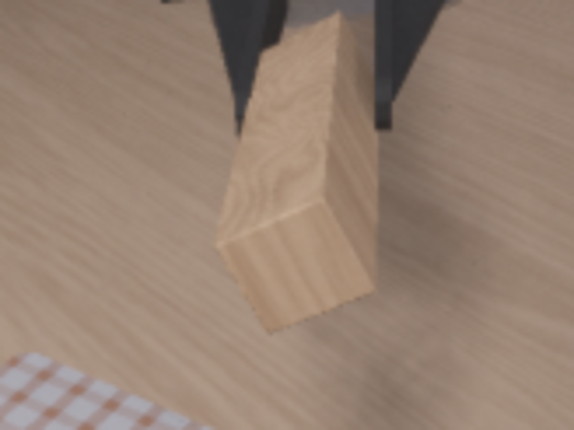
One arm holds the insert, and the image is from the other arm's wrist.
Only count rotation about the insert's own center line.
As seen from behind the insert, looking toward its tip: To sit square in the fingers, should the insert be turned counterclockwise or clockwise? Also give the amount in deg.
23° counterclockwise
